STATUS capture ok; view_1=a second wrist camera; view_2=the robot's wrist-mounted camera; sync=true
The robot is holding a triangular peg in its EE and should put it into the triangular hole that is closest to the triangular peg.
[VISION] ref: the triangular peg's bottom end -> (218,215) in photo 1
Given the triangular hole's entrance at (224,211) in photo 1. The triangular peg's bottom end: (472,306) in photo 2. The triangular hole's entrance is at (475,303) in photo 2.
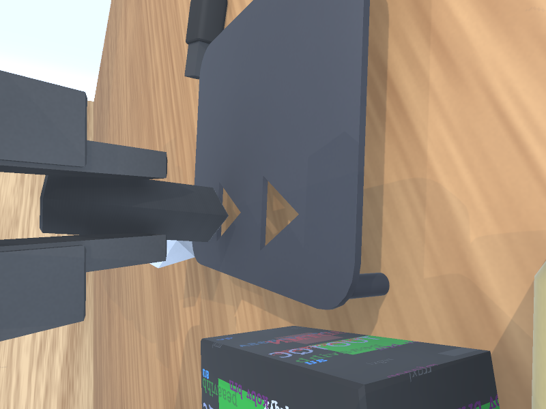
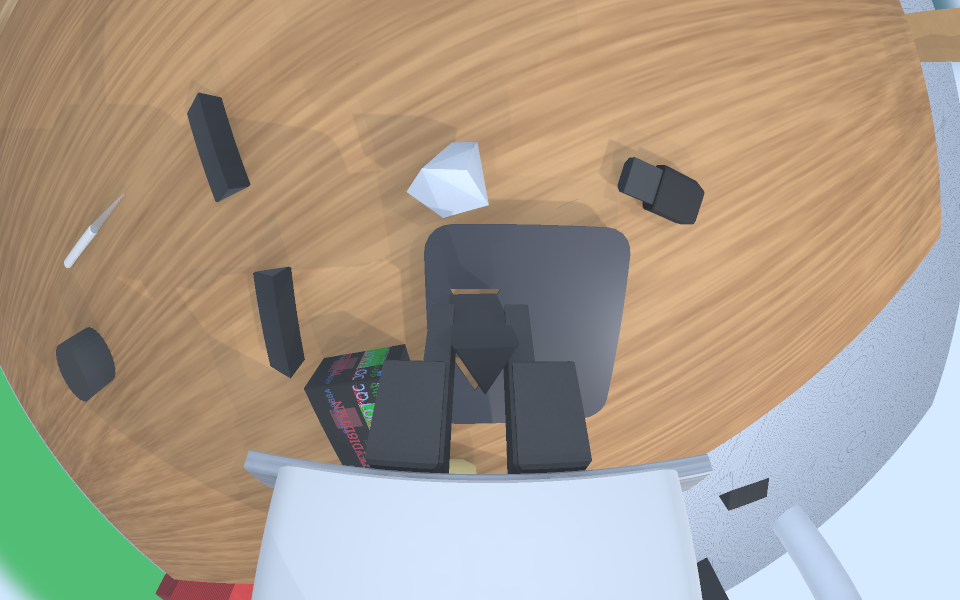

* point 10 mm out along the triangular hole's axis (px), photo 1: (196,210)
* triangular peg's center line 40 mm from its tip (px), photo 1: (82,202)
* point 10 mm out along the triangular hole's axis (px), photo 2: (476,312)
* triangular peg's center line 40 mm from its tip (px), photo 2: (482,348)
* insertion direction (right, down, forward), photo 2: [-0.04, -0.34, 0.94]
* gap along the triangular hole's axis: 2.6 mm
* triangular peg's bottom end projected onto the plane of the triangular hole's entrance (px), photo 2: (472,304)
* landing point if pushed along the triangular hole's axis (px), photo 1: (225,215)

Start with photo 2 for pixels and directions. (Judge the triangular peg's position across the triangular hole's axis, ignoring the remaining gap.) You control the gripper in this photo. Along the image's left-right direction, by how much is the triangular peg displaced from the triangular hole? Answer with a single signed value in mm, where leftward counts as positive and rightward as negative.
+1.2 mm

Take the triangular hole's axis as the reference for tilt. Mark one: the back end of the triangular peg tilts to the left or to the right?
right

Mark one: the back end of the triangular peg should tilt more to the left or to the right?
left

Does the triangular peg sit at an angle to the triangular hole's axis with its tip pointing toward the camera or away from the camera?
away

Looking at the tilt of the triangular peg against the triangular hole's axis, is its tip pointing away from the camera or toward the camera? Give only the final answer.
away

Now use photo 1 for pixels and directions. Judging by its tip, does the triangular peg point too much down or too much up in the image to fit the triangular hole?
down

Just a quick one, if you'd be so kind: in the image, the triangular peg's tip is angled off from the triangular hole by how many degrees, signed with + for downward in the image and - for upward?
+3°
